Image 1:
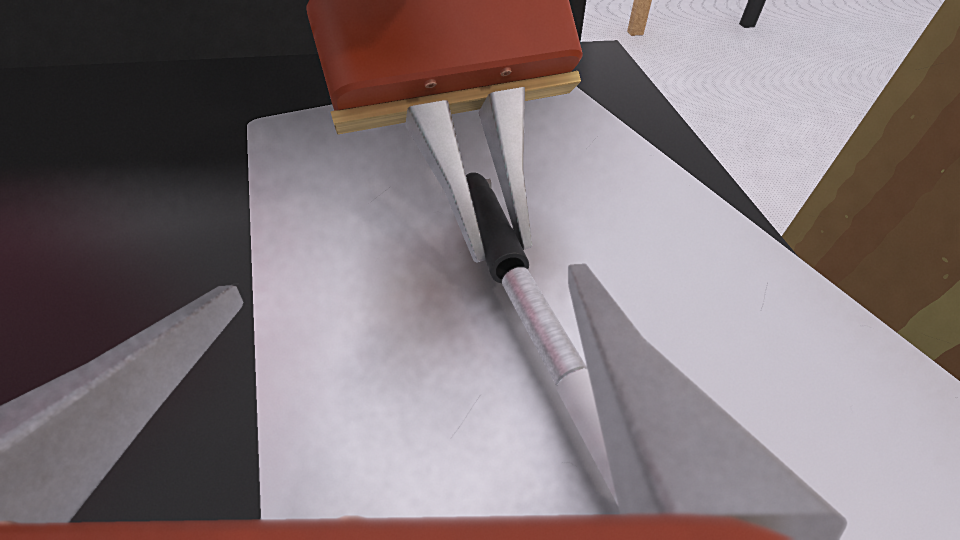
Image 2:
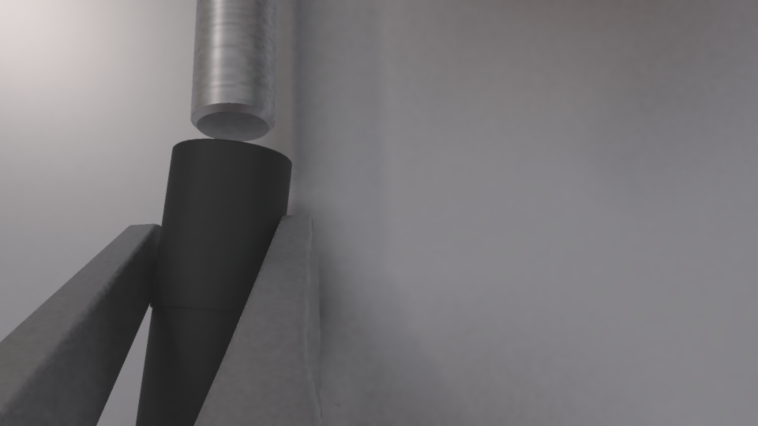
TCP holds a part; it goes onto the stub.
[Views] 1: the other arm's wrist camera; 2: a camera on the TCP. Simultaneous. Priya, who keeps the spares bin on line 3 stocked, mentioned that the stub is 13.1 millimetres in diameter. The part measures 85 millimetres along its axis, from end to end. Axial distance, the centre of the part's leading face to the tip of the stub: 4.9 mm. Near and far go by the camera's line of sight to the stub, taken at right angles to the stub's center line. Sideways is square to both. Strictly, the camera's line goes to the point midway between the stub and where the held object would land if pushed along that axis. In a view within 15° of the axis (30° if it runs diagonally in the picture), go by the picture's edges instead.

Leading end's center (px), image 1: (510, 269)
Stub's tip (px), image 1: (514, 276)
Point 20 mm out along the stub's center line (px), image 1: (498, 247)
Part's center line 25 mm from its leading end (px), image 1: (496, 237)
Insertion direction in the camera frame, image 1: [0.35, 0.68, -0.64]
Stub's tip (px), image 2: (233, 127)
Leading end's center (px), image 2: (233, 156)
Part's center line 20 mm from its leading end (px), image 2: (217, 285)
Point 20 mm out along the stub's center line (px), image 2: (229, 250)
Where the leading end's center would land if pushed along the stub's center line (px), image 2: (234, 127)
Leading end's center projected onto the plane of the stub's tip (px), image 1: (514, 276)
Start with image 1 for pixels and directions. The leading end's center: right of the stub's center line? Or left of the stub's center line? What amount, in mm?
0.2 mm left
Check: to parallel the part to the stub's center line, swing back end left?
Yes
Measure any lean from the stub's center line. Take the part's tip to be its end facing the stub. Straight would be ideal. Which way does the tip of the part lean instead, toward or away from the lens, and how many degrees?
Toward the lens, 8.4°
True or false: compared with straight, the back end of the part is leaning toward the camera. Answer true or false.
false
